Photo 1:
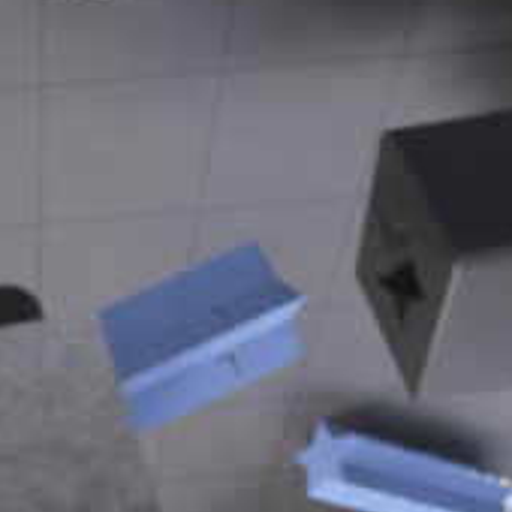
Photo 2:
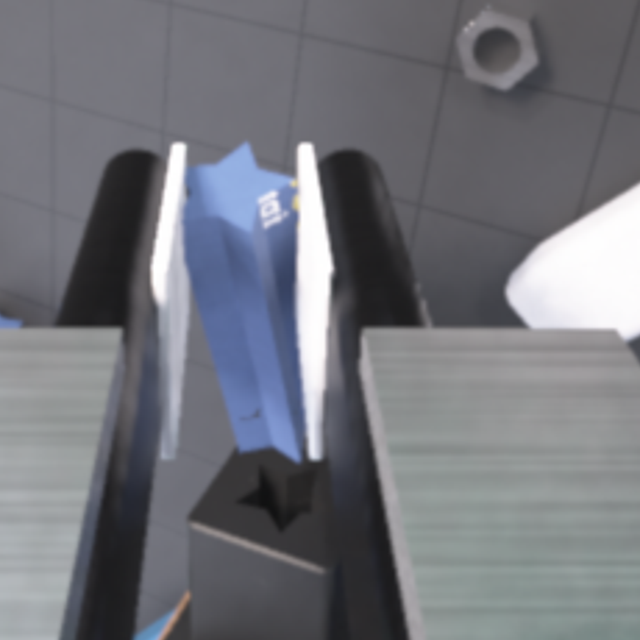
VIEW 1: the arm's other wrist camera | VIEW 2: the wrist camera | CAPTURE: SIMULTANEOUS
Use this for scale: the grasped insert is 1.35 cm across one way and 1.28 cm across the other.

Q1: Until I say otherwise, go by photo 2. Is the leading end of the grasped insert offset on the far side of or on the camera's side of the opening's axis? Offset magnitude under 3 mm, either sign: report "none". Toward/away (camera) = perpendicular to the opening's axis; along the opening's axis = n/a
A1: none
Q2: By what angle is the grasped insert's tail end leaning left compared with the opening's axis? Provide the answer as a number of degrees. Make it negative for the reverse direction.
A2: 8
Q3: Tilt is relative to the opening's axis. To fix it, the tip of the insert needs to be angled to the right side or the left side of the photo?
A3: It needs to be angled to the left side.
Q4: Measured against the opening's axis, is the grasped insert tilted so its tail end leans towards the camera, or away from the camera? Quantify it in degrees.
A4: towards, 20 degrees
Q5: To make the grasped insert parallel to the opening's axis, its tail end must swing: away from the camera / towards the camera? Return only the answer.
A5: away
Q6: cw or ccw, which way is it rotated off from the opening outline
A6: ccw
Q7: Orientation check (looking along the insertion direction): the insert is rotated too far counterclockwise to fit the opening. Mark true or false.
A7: True
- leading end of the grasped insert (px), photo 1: (269, 298)
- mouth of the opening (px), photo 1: (398, 268)
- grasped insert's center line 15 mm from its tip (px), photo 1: (148, 354)
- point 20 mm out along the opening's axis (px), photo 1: (210, 297)
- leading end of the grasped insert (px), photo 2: (280, 420)
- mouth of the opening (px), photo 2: (285, 495)
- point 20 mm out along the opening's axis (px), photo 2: (287, 381)
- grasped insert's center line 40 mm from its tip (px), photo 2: (235, 220)
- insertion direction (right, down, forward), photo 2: [0.00, 0.91, 0.42]
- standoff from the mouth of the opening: 13.8 mm
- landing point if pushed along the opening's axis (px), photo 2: (279, 497)
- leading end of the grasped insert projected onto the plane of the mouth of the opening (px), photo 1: (399, 277)
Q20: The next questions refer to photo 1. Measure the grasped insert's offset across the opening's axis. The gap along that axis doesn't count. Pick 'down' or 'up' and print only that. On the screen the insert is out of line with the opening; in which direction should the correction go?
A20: up
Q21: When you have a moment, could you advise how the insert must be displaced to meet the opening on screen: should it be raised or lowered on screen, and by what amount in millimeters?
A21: Raised, 1.0 mm
